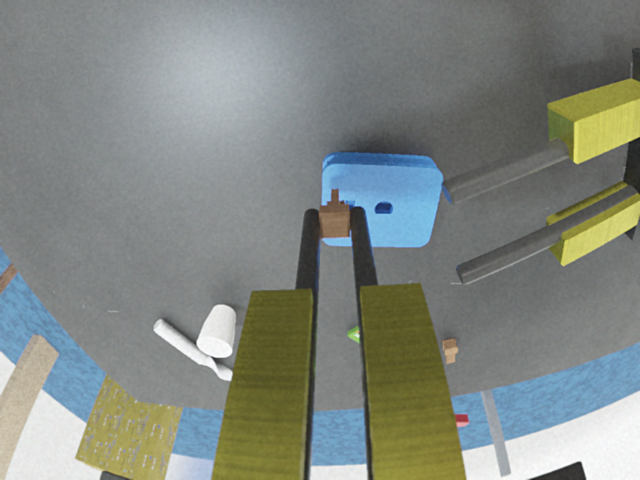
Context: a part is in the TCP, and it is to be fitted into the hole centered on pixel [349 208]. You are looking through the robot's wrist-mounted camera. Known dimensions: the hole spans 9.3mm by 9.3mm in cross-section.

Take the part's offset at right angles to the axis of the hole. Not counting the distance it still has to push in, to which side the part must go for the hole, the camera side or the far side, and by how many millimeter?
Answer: To the far side, 14 mm.
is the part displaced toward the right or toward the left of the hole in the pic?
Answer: toward the left
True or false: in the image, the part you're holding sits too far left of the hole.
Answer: True
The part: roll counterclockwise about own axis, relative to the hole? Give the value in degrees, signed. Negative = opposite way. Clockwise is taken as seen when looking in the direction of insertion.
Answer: 5
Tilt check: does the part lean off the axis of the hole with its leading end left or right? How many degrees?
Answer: Right, 1°
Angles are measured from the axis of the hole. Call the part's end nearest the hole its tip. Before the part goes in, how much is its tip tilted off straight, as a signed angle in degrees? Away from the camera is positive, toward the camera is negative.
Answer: +4°
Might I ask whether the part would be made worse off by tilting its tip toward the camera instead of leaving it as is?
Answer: No
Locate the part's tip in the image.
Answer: [335, 196]
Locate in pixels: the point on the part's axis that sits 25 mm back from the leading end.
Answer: [334, 224]
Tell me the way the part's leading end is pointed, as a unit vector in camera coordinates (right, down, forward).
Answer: [0.05, -0.55, 0.83]
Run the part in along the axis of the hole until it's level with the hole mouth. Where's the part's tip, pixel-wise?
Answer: [335, 184]
